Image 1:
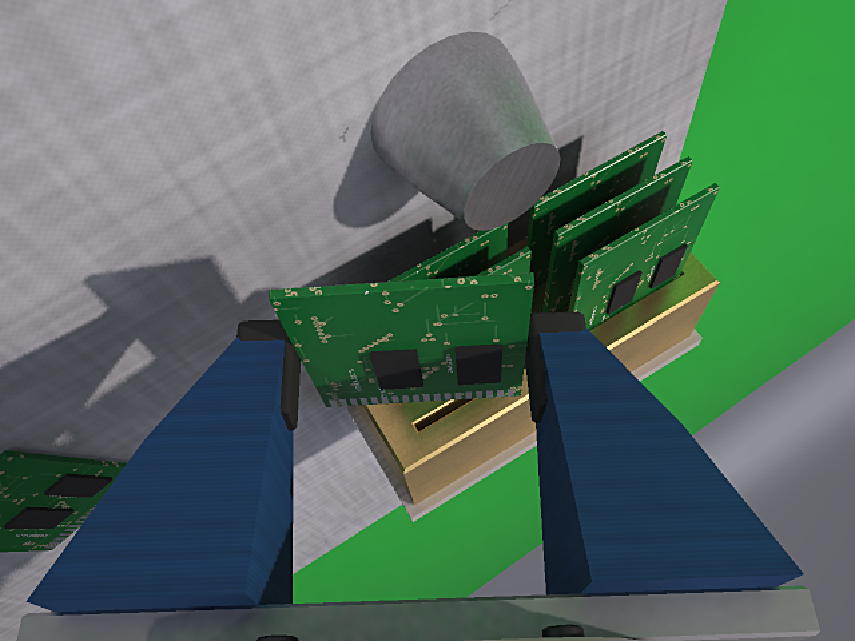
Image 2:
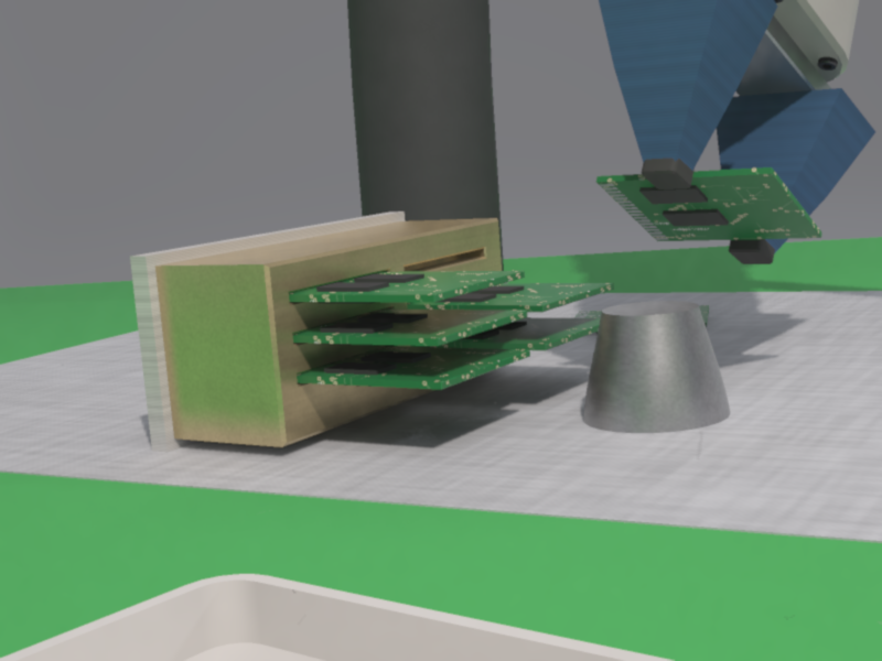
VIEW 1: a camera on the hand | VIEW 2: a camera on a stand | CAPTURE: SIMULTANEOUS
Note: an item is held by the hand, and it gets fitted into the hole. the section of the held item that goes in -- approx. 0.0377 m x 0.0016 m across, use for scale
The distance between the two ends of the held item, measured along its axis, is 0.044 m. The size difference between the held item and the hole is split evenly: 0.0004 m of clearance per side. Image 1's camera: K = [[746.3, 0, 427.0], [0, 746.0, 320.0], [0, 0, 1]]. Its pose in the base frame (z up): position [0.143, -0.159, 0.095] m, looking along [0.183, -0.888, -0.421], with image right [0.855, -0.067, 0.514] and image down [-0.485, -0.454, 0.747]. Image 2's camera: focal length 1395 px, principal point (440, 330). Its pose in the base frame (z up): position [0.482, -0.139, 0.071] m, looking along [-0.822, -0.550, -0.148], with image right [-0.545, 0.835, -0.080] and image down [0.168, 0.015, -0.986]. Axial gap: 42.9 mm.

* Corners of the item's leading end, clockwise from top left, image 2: (596, 176), (657, 235), (656, 241), (595, 182)
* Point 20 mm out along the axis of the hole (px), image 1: (480, 356)
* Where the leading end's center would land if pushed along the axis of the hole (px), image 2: (483, 215)
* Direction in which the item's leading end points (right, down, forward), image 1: [0.07, 0.45, 0.89]
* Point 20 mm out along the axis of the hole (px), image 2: (513, 260)
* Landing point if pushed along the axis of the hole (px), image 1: (435, 461)
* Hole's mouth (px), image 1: (480, 389)
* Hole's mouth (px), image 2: (447, 261)
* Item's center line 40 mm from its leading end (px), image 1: (403, 299)
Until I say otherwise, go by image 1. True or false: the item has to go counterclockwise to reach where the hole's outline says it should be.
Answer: True.
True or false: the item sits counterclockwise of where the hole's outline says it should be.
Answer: False.
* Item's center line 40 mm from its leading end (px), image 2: (781, 204)
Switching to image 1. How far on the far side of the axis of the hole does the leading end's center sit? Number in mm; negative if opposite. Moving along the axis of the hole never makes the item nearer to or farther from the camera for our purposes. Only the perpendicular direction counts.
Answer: -17.9
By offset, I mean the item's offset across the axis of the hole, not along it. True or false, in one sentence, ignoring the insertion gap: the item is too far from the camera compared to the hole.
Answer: False, it is not too far from the camera.
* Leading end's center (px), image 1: (422, 398)
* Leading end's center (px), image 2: (627, 210)
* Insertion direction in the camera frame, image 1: [0.07, 0.45, 0.89]
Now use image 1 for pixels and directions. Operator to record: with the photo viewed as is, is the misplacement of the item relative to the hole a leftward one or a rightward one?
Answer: Leftward
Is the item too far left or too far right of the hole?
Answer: left
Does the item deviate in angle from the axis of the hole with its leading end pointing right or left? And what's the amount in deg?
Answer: 0 degrees
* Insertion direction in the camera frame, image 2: [-0.83, -0.02, 0.55]
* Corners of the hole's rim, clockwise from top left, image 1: (413, 423), (540, 348), (545, 355), (418, 431)
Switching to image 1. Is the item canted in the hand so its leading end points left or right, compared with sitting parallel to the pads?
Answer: Right
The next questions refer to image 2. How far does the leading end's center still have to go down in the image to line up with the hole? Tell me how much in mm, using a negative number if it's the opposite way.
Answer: 12.0
